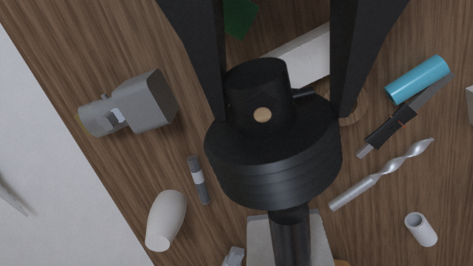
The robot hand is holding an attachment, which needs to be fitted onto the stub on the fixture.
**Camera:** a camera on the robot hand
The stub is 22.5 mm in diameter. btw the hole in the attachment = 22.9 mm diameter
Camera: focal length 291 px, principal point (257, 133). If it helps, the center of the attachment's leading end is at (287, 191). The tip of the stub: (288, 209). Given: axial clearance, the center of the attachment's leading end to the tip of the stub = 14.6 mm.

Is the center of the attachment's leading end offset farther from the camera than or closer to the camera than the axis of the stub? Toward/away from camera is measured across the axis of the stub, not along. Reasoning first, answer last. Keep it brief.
Leading end at (287, 191), stub at (288, 209)
Gap along the axis ≈ 14.6 mm
Pushed straight on, it lands at (289, 212)
Its miss has a component of 3.0 px closer to the camera
Scale that way ≈ 1.35 px/mm
Offset = 3.0 / 1.35 = 2.2 mm
So: Closer

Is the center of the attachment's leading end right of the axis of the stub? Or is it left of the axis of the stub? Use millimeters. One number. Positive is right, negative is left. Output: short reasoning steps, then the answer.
Leading end at (287, 191), stub at (288, 209)
Gap along the axis ≈ 14.6 mm
Pushed straight on, it lands at (289, 212)
Its miss has a component of 0.8 px right
Scale that way ≈ 1.87 px/mm
Offset = 0.8 / 1.87 = 0.4 mm
So: 0.4

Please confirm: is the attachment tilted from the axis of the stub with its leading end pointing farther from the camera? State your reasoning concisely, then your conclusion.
Leading end at (287, 191)
50 mm back along its center line: (263, 109)
If it were straight, that would be at (278, 100)
The difference has a component of 6.2 px closer to the camera
At about 0.96 px/mm, that's 6.2 / 0.96 = 6.5 mm
Its back end leans asin(6.5 / 50) = 7° that way, so its leading end points farther from the camera
So: Yes

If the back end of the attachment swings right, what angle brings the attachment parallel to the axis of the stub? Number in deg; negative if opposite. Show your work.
Leading end at (287, 191)
50 mm back along its center line: (263, 109)
If it were straight, that would be at (278, 100)
The difference has a component of 14.7 px left
At about 2.4 px/mm, that's 14.7 / 2.4 = 6.1 mm
Its back end leans asin(6.1 / 50) = 7° that way, so its leading end points right
So: 7

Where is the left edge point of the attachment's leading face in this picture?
(260, 195)

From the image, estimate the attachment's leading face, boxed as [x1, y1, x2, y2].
[260, 171, 314, 213]

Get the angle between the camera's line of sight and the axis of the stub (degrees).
46 deg

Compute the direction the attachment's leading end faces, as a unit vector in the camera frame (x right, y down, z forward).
[0.25, 0.78, 0.58]

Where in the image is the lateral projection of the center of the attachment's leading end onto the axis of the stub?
(285, 188)
